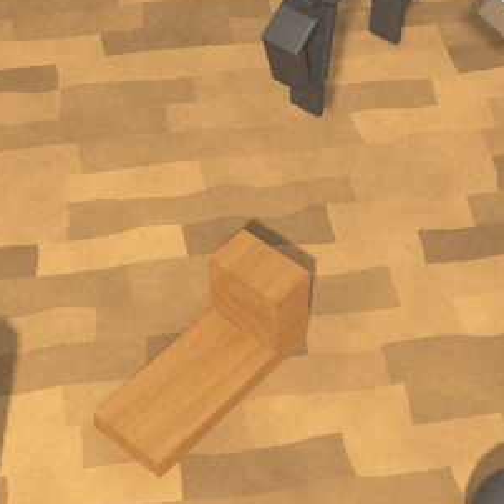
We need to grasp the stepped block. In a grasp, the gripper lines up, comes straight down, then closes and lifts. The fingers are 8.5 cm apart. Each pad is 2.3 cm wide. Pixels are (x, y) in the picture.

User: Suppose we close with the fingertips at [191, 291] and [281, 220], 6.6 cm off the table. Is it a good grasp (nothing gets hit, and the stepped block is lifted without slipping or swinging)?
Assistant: Yes.
